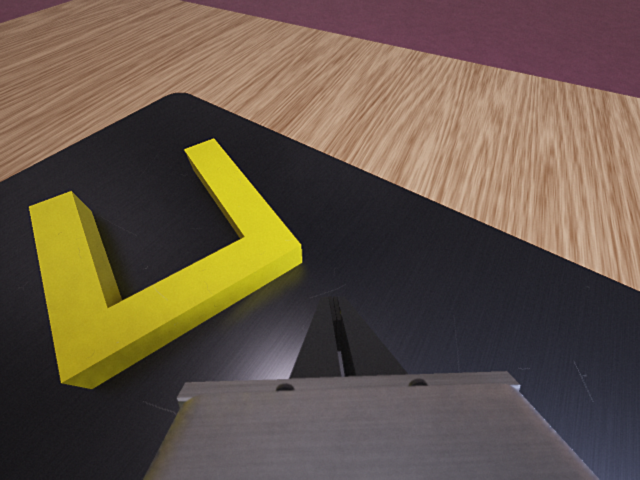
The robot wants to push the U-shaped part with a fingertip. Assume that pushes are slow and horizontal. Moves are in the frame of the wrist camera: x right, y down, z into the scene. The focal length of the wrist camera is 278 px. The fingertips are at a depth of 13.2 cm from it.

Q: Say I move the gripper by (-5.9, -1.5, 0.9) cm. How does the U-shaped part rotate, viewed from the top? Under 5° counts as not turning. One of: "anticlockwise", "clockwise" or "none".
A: none

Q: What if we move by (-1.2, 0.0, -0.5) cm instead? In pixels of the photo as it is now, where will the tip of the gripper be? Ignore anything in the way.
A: (306, 313)

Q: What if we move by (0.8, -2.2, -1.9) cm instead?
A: (353, 269)
